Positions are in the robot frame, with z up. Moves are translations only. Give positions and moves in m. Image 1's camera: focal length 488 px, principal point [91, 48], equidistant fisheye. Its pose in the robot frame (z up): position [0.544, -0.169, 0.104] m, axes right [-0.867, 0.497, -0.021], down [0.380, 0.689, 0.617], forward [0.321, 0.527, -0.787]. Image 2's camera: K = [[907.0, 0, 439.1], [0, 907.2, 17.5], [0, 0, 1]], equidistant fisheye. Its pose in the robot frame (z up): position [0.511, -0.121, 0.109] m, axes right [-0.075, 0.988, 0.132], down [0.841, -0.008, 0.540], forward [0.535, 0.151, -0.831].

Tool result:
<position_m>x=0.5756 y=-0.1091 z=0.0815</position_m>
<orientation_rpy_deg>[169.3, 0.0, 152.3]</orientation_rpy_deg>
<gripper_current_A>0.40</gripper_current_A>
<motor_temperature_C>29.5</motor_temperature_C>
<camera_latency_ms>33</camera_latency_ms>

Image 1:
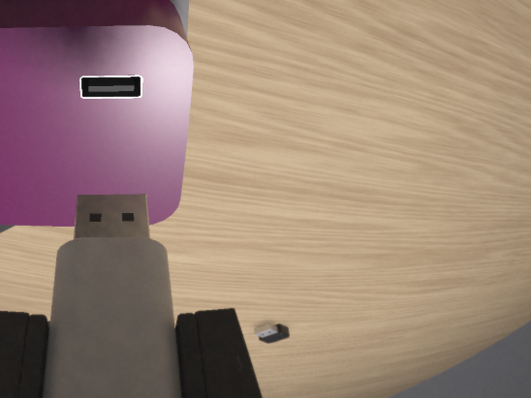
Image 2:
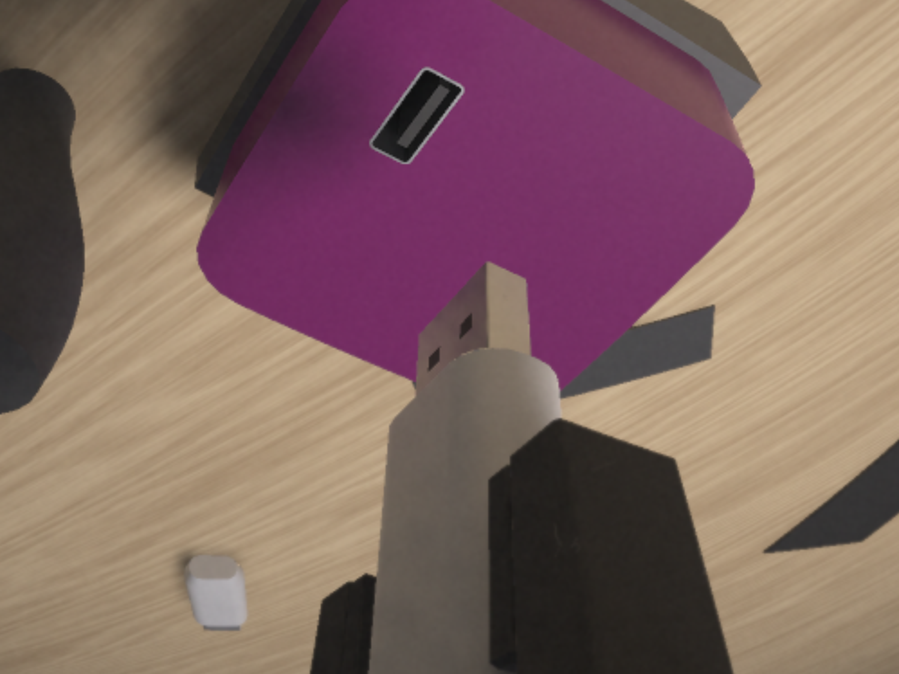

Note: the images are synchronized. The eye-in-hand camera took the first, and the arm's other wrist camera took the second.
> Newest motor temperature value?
29.5 C
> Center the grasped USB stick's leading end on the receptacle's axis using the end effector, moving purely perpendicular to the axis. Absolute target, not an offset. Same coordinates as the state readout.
x=0.5720 y=-0.1157 z=0.0801
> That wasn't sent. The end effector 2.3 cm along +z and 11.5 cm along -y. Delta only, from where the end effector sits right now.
x=0.0000 y=-0.1150 z=0.0230
